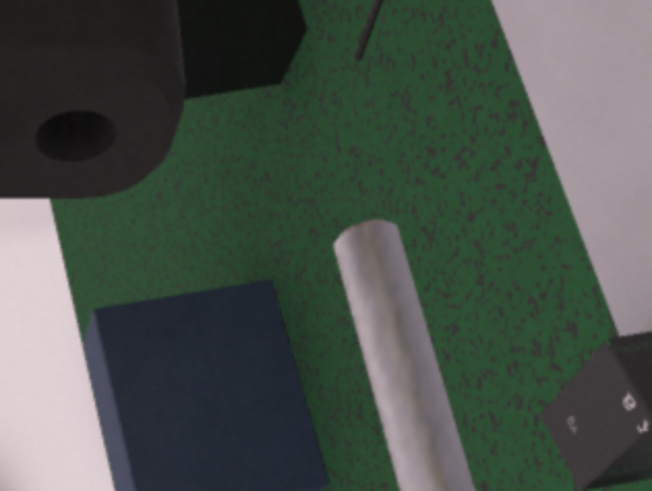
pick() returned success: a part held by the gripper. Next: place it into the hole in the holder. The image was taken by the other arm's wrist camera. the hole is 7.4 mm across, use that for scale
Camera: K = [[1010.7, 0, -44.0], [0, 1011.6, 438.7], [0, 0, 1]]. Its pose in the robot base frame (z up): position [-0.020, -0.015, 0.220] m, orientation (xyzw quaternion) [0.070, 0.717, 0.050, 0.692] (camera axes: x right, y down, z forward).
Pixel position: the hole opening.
[75, 137]

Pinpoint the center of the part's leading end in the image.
[363, 232]

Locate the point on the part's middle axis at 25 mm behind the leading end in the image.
[428, 460]

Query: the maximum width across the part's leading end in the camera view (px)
53 px

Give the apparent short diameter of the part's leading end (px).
19 px

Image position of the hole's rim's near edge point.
[67, 111]

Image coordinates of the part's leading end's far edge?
[361, 242]

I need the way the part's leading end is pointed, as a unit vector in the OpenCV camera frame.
[-0.13, -0.95, 0.30]

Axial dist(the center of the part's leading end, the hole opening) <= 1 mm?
Yes

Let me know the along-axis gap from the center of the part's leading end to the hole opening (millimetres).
0.5 mm

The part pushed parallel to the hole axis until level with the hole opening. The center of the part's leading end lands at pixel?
[363, 228]

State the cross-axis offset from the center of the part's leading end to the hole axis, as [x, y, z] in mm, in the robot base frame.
[-13.1, -10.3, 30.9]

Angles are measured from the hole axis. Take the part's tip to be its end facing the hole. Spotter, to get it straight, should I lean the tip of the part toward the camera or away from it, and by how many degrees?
Away from the camera, 5°

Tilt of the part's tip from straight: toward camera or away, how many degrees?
Toward, 5°

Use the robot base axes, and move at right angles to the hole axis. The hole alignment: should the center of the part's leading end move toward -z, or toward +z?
+z

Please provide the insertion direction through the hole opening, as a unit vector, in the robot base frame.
[0.33, -0.93, -0.17]

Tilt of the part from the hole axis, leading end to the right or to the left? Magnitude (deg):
Left, 6°

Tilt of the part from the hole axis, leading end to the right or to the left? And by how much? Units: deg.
Left, 6°

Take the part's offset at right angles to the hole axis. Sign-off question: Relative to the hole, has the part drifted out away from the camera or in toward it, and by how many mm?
Out away from the camera, 24.0 mm

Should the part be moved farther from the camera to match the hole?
No

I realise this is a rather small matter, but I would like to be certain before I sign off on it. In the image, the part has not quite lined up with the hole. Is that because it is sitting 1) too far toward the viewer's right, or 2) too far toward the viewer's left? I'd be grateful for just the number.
1

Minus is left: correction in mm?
-25.7 mm

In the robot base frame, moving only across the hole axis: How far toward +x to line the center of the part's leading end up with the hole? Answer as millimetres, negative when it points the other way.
-13.1
